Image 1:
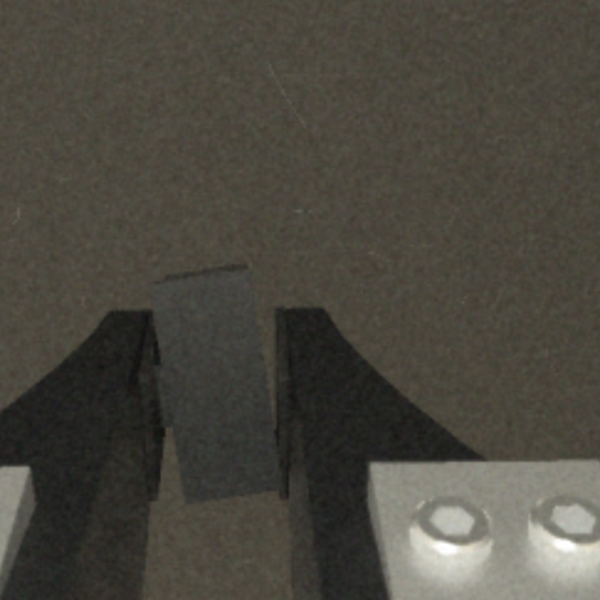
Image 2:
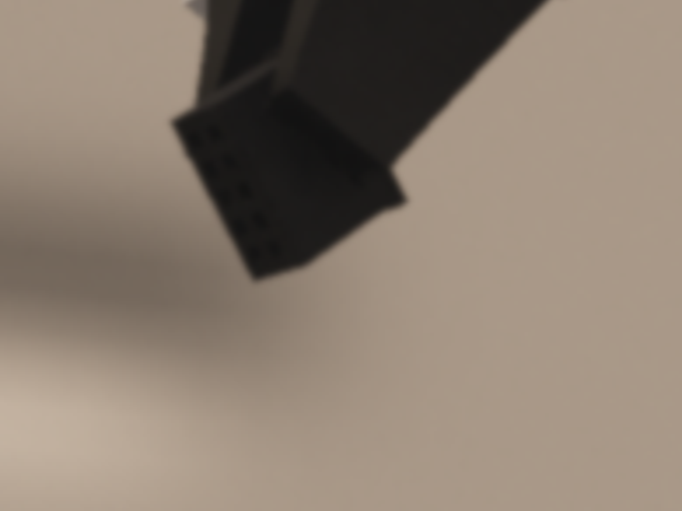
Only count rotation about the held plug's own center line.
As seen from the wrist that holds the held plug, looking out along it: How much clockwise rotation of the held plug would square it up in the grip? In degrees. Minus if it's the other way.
8

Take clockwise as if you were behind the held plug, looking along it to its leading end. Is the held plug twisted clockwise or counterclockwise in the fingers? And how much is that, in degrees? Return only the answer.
Counterclockwise, 8°
